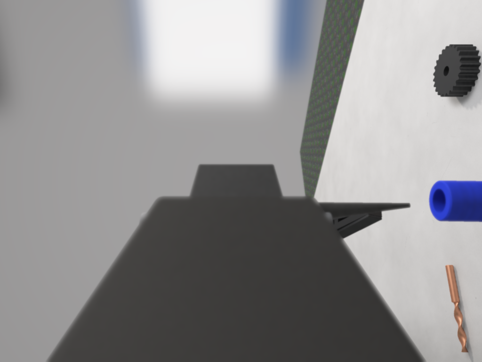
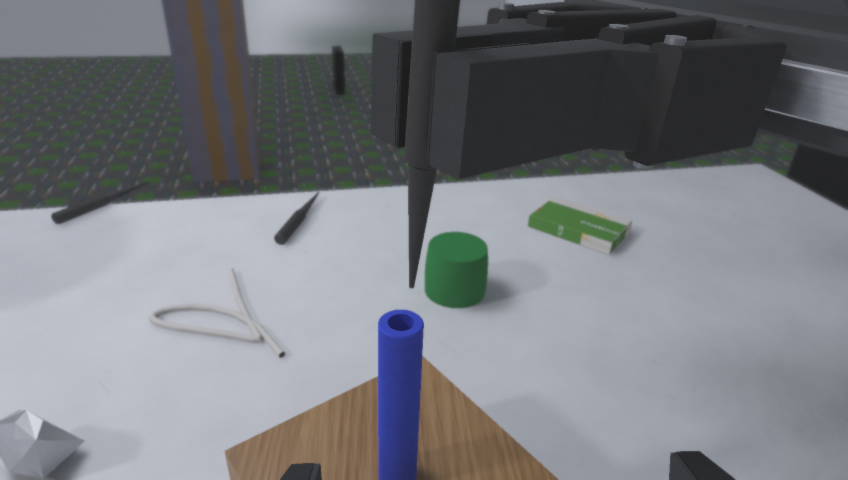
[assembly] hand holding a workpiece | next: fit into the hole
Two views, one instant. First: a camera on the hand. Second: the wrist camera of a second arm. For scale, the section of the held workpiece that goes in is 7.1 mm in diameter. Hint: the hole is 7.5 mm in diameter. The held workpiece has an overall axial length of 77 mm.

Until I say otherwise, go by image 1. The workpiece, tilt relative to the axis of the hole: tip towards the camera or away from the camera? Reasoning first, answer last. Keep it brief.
Tip at (409,205)
20 mm back along its center line: (342,209)
If it were straight, that would be at (343,204)
The difference has a component of 1.4 px away from the camera
At about 0.9 px/mm, that's 1.4 / 0.9 = 1.6 mm
Its tail end leans asin(1.6 / 20) = 5° that way, so its tip points towards the camera
Final answer: Towards

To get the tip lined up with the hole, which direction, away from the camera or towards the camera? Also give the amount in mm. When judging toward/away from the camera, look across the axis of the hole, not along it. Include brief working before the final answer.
Image 1: tip at (409,205), hole at (438,200)
Image 2: tip at (411,286), hole at (401,322)
Let g be the gap along the axis, d the offset away from image 1's camera, and s the offset downward in image 1
s ≈ 1.5 mm
In image 1 it looks 7.8 mm out along the axis: 0.88 g + 0.47 d = 7.8
In image 2 it looks 9.5 mm out along the axis: 0.79 g - 0.56 d - 0.26 s = 9.5
Solving: g = 10.4 mm, d = -2.9 mm
Final answer: 2.9 mm away

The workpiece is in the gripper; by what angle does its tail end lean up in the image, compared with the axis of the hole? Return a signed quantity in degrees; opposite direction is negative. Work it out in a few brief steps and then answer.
Tip at (409,205)
20 mm back along its center line: (342,209)
If it were straight, that would be at (343,204)
The difference has a component of 5.3 px down in the image
At about 3.26 px/mm, that's 5.3 / 3.26 = 1.6 mm
Its tail end leans asin(1.6 / 20) = 5° that way, so its tip points up in the image
Final answer: -5

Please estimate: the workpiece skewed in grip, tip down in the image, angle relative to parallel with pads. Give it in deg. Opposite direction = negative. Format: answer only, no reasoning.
-6

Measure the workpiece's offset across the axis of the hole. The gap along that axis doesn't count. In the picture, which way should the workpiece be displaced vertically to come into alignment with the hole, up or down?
Up

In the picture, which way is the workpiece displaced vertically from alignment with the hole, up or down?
Down
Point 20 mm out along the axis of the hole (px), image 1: (374,199)
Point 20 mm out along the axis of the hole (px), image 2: (402,261)
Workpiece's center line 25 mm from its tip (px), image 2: (418,209)
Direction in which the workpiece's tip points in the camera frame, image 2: [-0.08, 0.81, 0.59]
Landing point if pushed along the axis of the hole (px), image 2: (410,317)
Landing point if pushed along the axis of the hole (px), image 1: (444,205)

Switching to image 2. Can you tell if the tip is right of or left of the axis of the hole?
Right

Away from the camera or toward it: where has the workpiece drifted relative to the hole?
Away from it

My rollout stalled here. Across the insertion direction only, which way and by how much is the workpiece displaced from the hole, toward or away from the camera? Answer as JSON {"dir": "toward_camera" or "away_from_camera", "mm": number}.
{"dir": "away_from_camera", "mm": 2.1}

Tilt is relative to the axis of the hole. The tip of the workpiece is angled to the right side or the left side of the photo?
It is angled to the left side.

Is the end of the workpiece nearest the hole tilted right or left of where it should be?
left
